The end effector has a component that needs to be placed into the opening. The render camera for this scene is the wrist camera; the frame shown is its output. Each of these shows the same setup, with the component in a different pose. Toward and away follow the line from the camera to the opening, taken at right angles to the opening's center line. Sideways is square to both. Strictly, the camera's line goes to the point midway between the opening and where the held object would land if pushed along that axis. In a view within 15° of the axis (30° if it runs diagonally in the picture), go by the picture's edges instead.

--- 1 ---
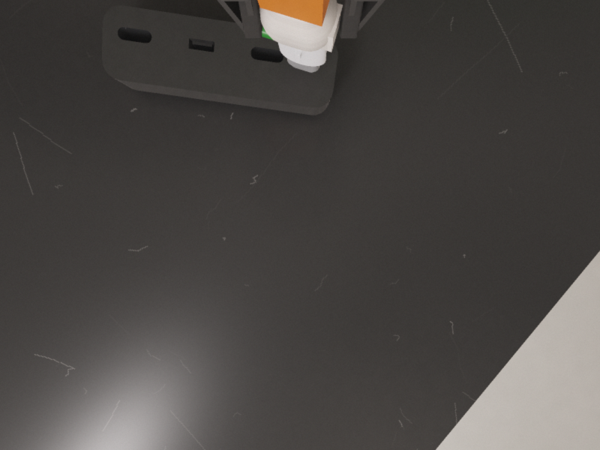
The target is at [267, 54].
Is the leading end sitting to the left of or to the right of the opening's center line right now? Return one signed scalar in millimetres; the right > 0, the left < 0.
17.6
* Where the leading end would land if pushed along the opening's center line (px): [303, 66]
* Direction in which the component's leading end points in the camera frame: [0.05, -0.16, 0.99]

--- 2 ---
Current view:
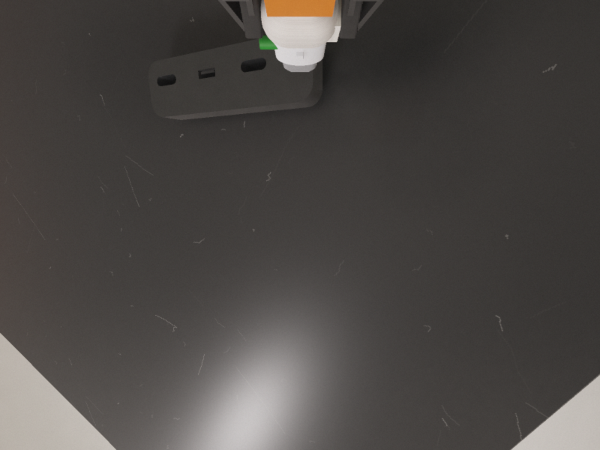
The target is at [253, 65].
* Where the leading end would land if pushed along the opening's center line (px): [304, 71]
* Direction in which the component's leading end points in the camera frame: [0.00, -0.14, 0.99]

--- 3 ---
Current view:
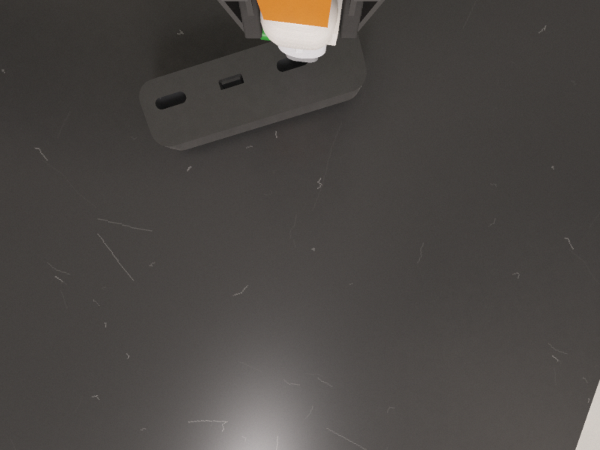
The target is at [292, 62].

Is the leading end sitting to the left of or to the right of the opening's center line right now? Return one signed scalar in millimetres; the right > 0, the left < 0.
5.1
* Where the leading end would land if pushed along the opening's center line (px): [302, 59]
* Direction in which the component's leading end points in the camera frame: [0.03, -0.25, 0.97]

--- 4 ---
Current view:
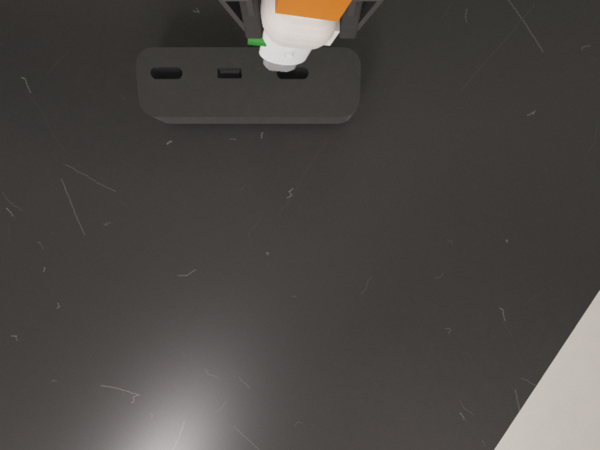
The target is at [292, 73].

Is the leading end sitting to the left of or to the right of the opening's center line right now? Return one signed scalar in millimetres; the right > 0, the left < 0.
-6.7
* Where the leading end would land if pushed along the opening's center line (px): [279, 71]
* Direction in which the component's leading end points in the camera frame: [-0.24, -0.13, 0.96]

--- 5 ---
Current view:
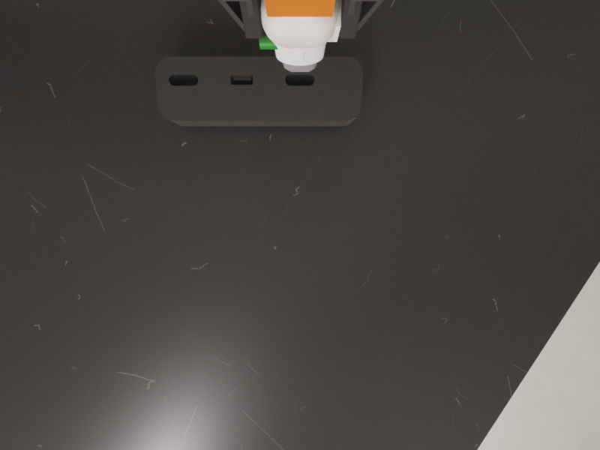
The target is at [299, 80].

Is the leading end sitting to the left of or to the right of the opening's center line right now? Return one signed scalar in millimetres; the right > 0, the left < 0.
0.0
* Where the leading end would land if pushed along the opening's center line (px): [299, 80]
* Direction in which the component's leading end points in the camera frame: [0.00, -0.14, 0.99]

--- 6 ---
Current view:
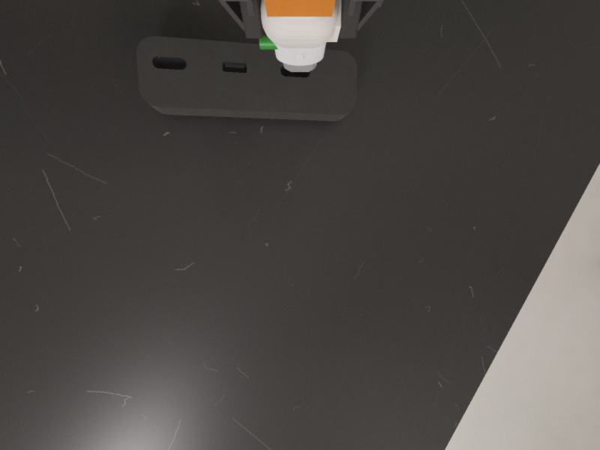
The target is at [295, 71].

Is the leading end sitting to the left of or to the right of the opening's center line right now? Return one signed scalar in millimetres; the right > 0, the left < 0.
1.5
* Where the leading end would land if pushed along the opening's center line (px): [296, 78]
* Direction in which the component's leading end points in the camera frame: [0.00, -0.14, 0.99]

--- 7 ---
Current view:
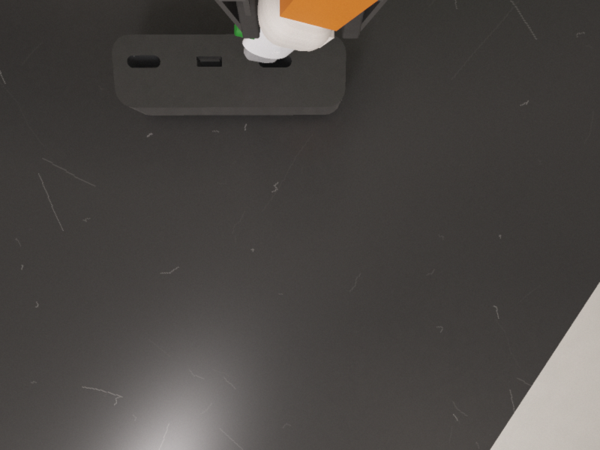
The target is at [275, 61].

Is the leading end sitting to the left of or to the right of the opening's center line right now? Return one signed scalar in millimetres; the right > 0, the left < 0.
-7.6
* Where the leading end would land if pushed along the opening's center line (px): [258, 60]
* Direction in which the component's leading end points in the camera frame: [-0.43, -0.20, 0.88]

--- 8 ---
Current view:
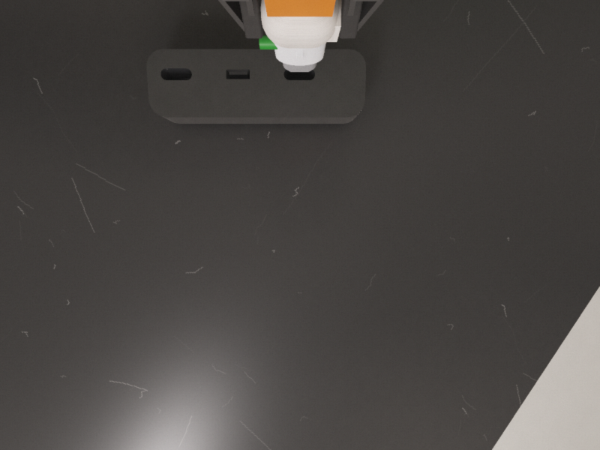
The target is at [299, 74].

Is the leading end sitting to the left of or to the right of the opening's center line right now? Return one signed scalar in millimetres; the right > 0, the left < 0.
0.1
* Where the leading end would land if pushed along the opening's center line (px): [299, 74]
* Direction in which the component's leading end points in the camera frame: [0.00, -0.14, 0.99]
